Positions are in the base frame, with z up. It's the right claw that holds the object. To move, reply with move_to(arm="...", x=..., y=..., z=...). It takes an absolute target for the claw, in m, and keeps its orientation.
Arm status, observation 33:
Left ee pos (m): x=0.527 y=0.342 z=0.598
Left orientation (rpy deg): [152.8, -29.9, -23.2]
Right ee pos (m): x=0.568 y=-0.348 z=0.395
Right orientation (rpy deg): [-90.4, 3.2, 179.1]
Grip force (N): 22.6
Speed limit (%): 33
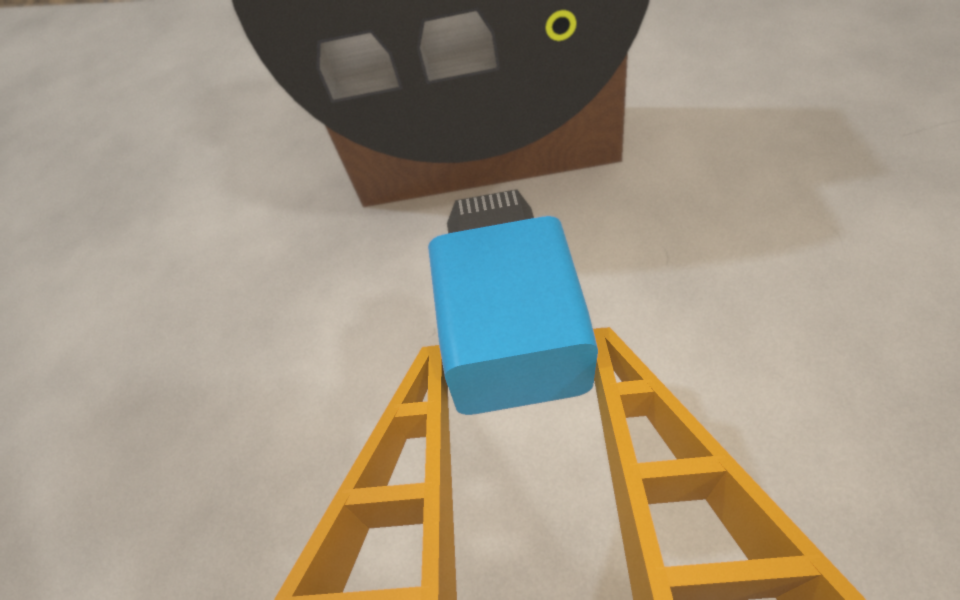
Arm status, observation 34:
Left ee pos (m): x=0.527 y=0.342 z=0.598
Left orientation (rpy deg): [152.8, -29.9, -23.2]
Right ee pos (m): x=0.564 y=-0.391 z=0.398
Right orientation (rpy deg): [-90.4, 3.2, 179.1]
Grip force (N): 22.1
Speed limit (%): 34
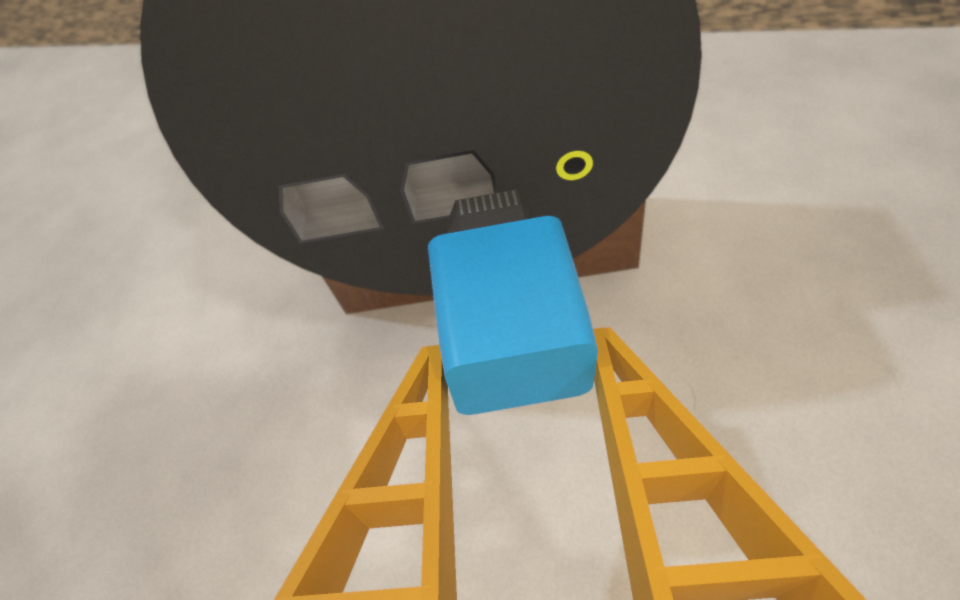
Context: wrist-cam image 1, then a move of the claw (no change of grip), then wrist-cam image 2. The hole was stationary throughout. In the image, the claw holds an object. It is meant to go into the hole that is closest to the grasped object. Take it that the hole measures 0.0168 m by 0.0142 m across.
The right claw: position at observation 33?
x=0.568 y=-0.348 z=0.395
